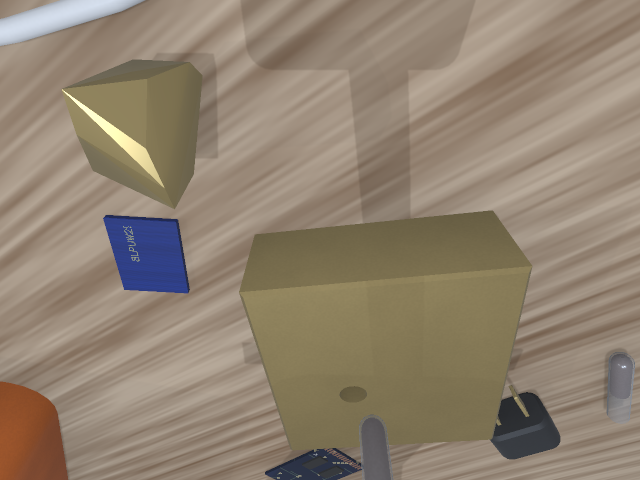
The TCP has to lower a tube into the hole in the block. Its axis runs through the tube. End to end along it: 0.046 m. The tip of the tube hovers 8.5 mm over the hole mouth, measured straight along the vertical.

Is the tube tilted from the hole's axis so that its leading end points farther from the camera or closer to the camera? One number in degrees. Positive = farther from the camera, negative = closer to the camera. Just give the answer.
0
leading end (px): (371, 416)
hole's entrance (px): (353, 394)
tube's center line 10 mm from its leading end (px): (374, 447)
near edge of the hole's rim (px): (352, 386)
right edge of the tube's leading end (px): (377, 416)
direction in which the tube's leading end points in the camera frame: [0.01, -0.56, 0.83]
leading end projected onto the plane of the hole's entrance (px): (369, 393)
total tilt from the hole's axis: 0 degrees
